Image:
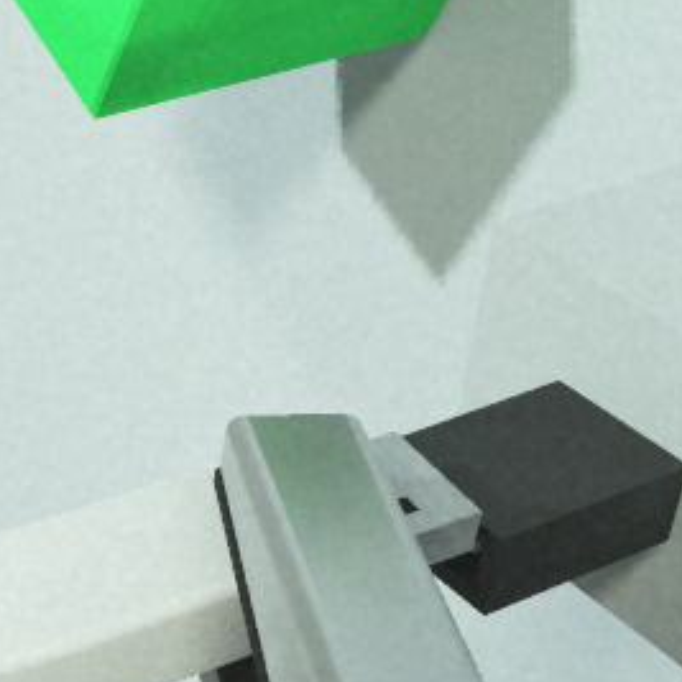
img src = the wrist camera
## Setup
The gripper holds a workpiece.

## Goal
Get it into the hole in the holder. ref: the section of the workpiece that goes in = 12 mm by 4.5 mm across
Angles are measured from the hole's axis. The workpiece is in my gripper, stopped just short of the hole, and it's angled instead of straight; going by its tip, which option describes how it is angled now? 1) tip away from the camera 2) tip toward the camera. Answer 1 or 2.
2
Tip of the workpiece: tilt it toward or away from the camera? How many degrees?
Away, 2°
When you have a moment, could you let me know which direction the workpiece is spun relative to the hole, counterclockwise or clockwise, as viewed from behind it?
Clockwise
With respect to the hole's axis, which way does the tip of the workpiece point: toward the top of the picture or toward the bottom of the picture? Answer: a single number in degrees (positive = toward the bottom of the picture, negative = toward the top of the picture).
1
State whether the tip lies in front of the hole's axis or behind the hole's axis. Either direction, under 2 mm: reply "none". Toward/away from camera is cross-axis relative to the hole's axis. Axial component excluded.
in front
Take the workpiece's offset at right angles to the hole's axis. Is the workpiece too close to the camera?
Yes.
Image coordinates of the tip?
(434, 489)
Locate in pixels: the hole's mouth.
(429, 528)
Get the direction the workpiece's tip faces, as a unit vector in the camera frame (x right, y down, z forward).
[0.90, -0.26, 0.34]
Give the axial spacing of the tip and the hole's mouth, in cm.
0.2 cm
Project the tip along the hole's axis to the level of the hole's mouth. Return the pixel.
(454, 481)
